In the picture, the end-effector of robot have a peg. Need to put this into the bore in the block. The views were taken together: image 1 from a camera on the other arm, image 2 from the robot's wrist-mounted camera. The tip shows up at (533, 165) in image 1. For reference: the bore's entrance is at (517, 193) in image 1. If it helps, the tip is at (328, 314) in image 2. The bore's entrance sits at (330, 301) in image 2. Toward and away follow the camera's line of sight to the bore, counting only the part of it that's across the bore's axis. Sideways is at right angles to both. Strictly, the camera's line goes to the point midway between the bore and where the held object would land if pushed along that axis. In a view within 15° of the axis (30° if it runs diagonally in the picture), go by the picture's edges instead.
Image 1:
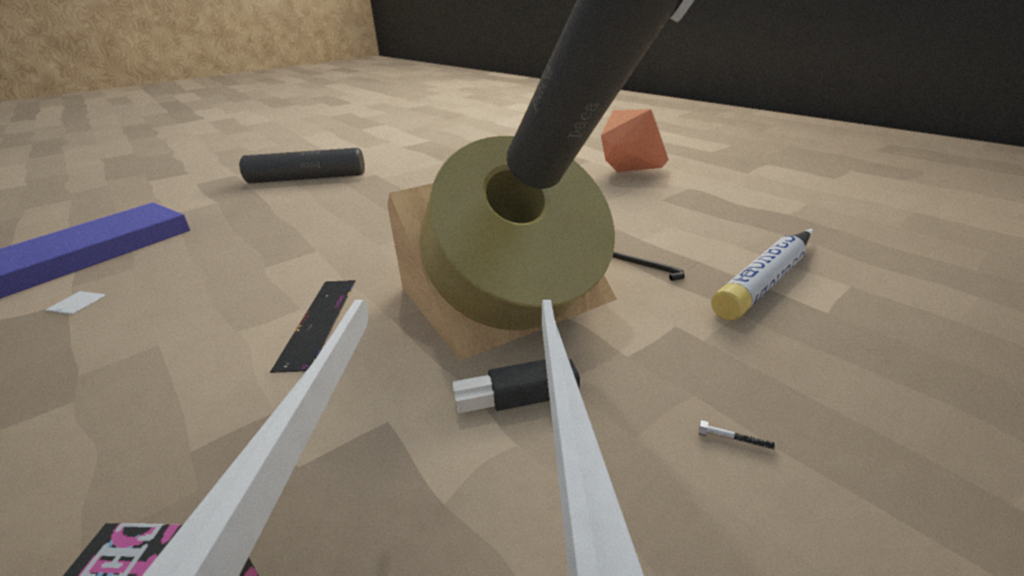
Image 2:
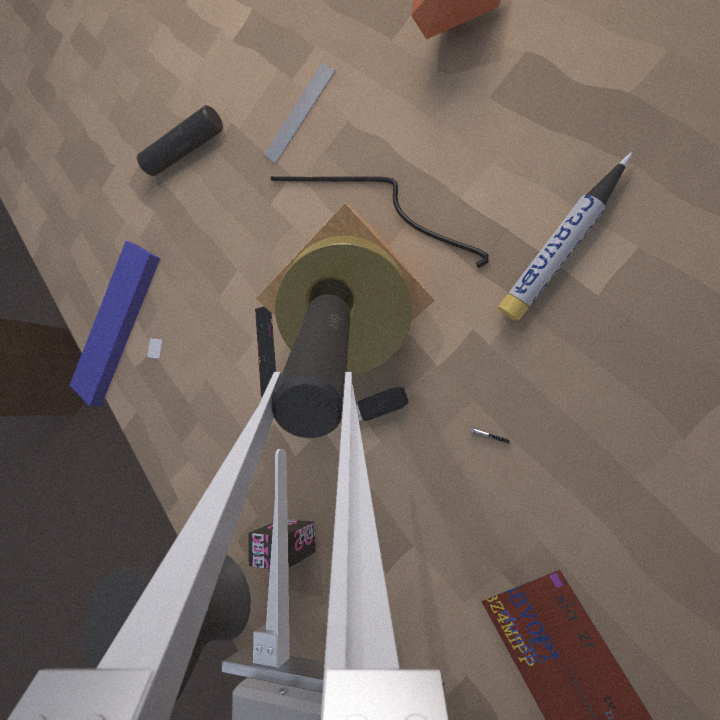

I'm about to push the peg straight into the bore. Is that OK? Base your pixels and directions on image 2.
Yes. It's lined up and straight, so slide it straight in.
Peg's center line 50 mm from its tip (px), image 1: (583, 77)
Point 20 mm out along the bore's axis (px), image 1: (531, 168)
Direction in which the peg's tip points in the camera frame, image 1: [-0.29, 0.38, 0.88]
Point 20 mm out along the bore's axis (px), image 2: (328, 311)
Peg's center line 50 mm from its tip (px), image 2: (321, 347)
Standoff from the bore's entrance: 23.3 mm
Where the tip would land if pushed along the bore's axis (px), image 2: (331, 303)
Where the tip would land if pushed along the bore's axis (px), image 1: (517, 195)
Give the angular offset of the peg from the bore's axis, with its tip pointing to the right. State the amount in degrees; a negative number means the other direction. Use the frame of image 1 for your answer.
0
